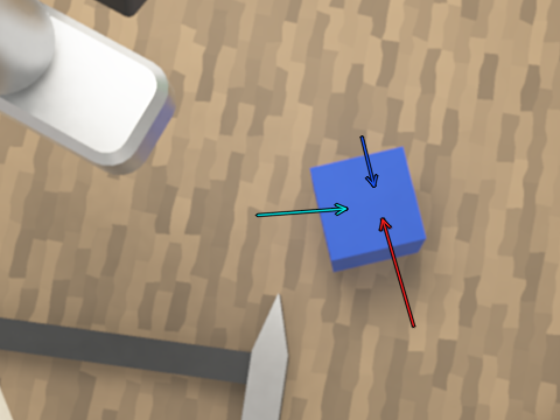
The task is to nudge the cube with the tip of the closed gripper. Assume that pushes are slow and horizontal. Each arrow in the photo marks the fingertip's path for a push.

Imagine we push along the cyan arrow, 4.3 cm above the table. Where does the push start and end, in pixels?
From [257, 215] to [345, 208]

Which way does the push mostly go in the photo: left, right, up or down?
right

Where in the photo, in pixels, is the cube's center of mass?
[366, 212]

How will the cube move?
It slides along with almost no turn.
